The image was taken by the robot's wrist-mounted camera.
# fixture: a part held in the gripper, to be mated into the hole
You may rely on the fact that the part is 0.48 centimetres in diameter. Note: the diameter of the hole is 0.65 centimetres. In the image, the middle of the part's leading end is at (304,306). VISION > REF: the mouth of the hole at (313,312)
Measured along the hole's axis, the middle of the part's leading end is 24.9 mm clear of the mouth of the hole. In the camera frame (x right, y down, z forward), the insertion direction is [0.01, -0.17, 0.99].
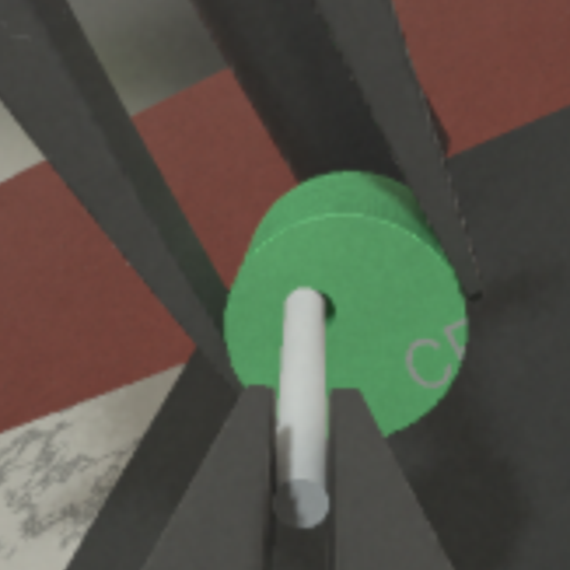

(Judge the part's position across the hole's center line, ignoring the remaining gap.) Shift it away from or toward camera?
Away

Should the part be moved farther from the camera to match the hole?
Yes

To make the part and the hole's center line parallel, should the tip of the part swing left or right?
Right

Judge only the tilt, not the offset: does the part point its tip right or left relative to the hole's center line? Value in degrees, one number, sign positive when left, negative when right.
+4
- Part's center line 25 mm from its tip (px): (302,383)
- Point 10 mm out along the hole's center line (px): (308,335)
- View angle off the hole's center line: 19°
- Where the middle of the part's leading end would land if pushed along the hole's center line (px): (317,250)
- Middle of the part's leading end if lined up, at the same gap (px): (299,375)
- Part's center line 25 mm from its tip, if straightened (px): (287,381)
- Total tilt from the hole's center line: 4°
